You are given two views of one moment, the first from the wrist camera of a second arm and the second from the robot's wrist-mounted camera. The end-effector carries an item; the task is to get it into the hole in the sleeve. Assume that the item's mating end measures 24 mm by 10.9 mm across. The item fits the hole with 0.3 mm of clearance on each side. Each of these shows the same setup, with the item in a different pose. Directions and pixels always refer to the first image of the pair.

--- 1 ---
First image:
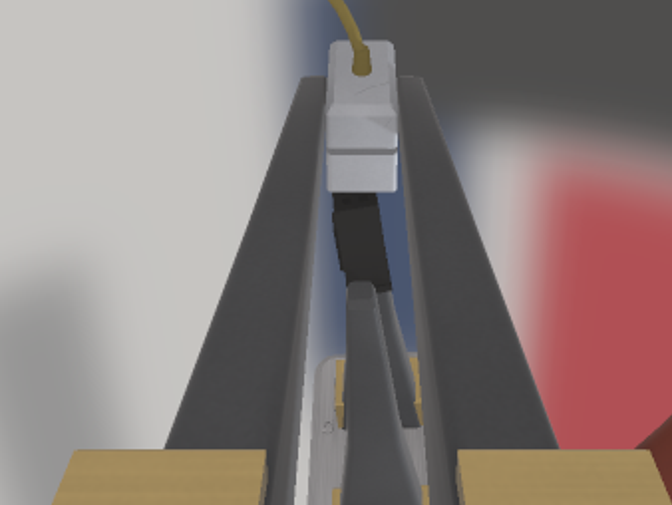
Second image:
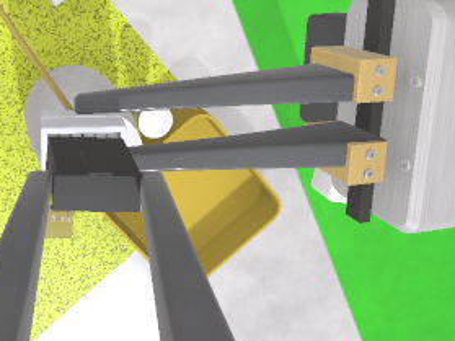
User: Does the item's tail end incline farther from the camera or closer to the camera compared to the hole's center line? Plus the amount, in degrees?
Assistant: closer, 5.8°
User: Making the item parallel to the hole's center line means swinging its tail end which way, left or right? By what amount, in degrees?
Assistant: left, 7.4°
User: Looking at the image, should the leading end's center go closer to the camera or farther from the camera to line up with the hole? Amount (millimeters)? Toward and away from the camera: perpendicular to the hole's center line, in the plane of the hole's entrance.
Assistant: closer, 0.6 mm

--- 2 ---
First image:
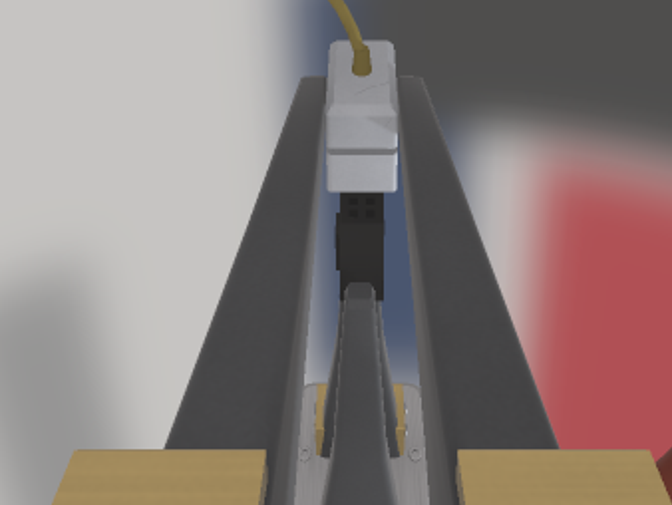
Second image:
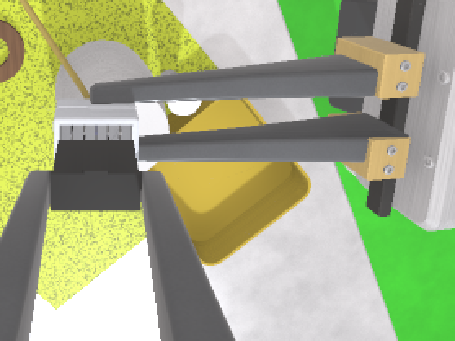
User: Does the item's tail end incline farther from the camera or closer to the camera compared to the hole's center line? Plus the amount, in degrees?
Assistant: farther, 0.1°
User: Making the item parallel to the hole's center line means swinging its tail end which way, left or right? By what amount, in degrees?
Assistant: right, 0.1°
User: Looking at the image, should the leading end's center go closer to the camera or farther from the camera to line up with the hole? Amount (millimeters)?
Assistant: closer, 0.1 mm

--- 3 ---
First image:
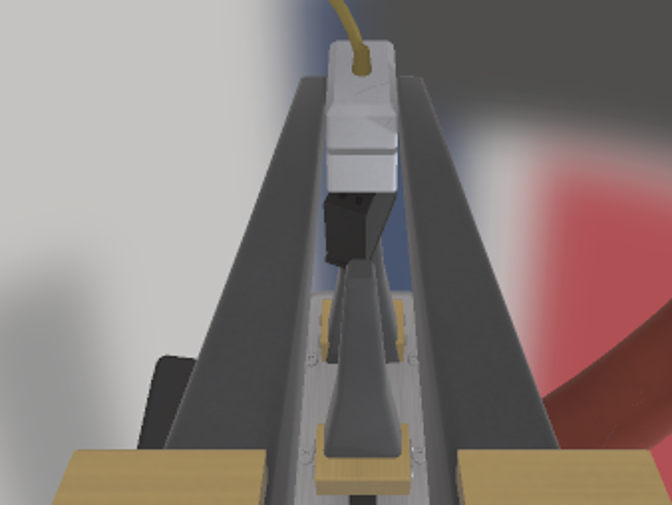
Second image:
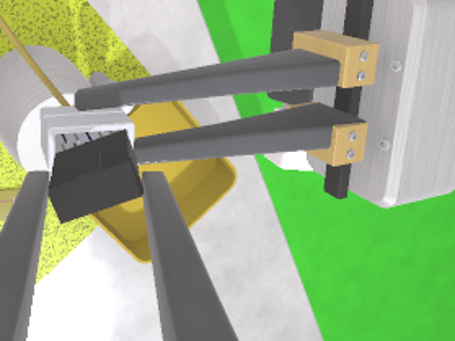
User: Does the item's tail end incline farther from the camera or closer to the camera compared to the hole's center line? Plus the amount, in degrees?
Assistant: farther, 11.6°
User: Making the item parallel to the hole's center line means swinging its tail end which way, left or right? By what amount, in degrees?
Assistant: left, 0.3°
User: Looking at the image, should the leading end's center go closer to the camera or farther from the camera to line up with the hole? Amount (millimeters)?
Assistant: 0.0 mm

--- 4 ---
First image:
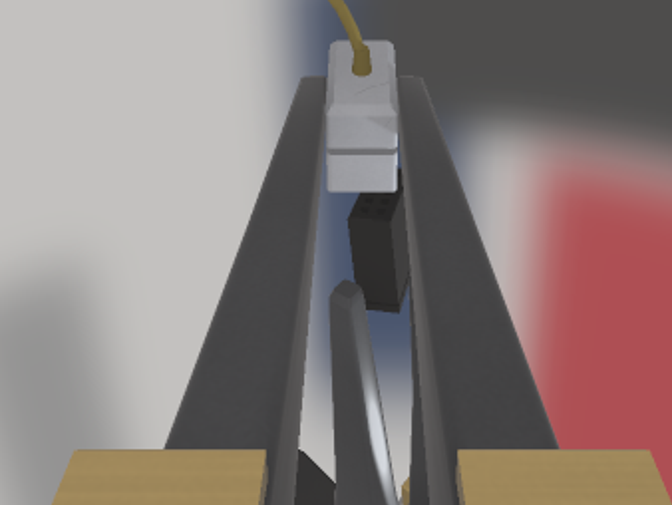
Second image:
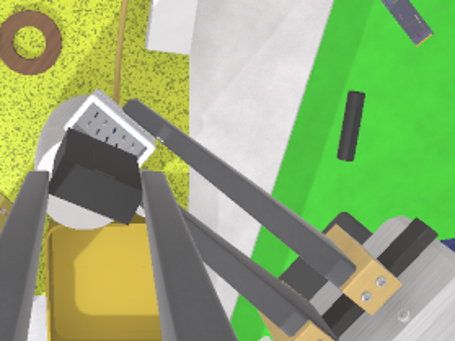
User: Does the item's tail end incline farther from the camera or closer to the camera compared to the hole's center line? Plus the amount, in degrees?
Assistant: closer, 11.2°
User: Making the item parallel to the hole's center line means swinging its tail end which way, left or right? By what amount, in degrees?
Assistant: left, 5.7°
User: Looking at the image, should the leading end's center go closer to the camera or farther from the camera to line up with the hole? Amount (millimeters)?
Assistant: closer, 0.5 mm

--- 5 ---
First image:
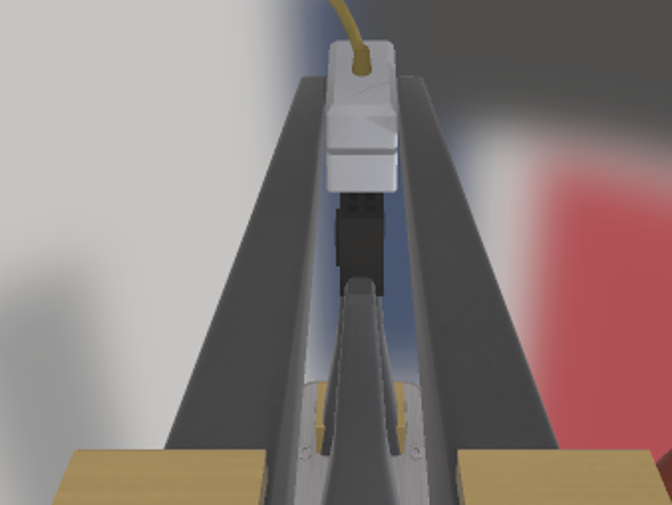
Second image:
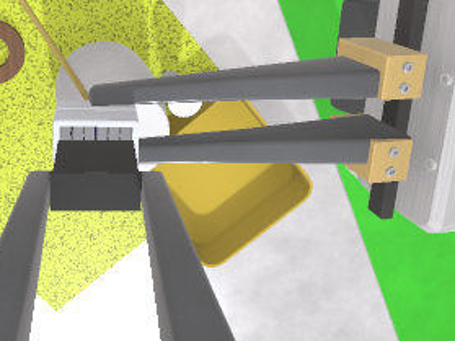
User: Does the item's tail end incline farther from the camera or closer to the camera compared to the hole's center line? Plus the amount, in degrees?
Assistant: 0.0°
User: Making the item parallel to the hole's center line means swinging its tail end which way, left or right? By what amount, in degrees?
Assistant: 0.0°
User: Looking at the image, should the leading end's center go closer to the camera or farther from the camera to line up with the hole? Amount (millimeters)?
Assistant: 0.0 mm

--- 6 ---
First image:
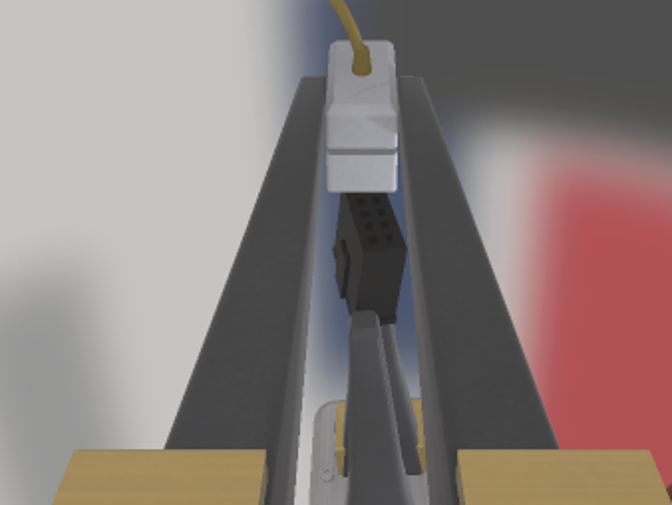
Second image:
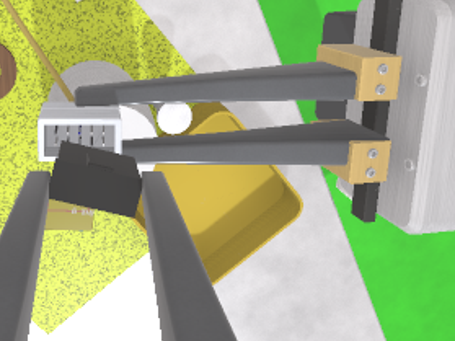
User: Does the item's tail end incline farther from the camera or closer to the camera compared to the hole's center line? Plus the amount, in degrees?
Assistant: closer, 0.6°
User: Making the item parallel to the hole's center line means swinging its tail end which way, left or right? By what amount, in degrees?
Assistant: right, 5.7°
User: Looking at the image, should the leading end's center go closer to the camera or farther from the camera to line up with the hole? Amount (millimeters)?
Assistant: farther, 5.0 mm
